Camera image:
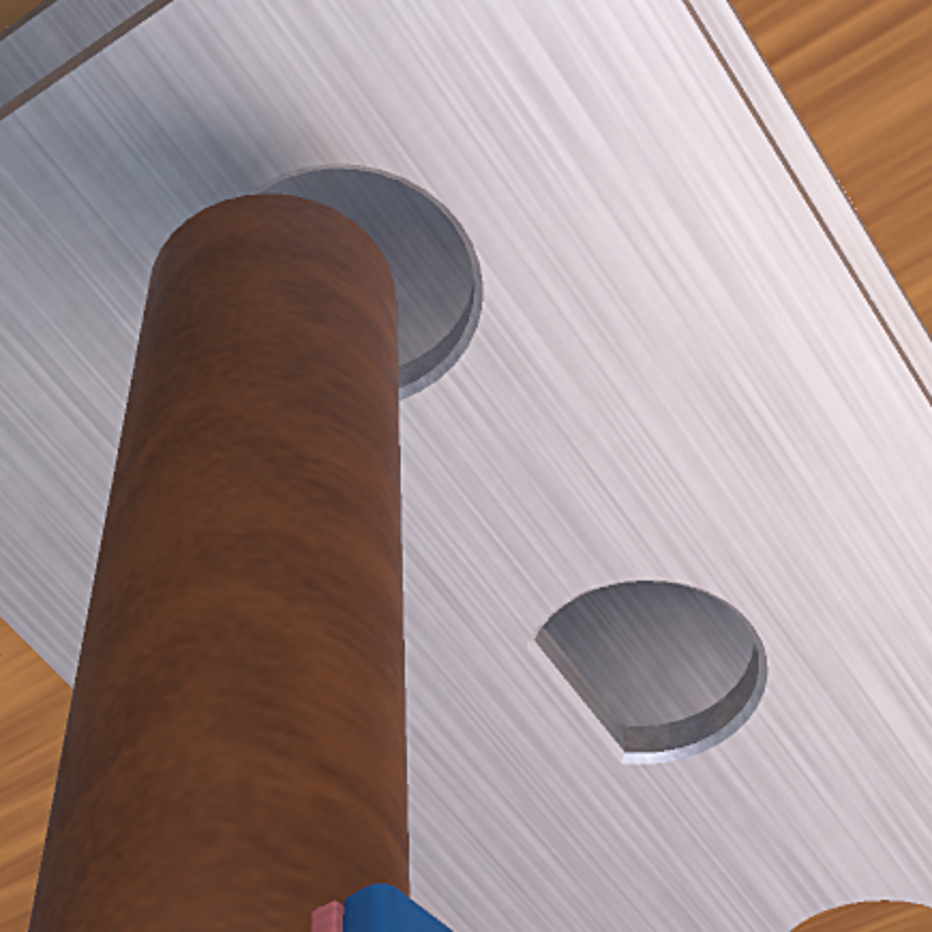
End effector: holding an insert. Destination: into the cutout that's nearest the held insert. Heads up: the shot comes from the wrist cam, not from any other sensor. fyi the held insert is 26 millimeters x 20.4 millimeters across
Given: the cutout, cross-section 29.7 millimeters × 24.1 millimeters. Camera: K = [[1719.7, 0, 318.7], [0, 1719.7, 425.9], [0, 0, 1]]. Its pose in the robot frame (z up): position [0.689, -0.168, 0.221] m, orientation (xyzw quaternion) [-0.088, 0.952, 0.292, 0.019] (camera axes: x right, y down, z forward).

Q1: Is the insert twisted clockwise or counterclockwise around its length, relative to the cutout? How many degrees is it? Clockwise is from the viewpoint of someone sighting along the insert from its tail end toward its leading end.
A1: counterclockwise, 5°
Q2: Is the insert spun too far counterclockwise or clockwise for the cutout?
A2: Counterclockwise
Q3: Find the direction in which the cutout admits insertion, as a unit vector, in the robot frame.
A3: [0.00, 0.00, -1.00]
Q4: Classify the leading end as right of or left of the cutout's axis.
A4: left
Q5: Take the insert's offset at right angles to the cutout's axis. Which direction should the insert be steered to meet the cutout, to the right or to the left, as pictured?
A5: It should be steered to the right.
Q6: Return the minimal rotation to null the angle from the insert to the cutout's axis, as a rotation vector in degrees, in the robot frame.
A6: [3, 4, 0]
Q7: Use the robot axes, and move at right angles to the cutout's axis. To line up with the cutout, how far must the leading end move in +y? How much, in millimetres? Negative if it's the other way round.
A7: +5
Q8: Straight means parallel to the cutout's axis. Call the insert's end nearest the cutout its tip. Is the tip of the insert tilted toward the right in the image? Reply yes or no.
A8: no
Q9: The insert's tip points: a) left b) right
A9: a
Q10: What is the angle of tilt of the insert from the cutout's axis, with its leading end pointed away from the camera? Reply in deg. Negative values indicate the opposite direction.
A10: -3
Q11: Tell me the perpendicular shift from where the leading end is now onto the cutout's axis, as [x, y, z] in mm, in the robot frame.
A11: [-7.4, 5.4, 0.0]
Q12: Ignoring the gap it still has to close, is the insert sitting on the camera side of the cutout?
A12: Yes
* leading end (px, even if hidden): (272, 295)
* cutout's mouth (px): (343, 291)
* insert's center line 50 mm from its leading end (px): (245, 631)
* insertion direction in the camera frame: [0.09, -0.55, 0.83]
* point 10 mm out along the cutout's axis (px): (336, 336)
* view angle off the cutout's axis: 29°
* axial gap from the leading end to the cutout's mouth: 13 mm
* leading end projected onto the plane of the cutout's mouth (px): (285, 238)
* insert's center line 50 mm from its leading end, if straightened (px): (205, 598)
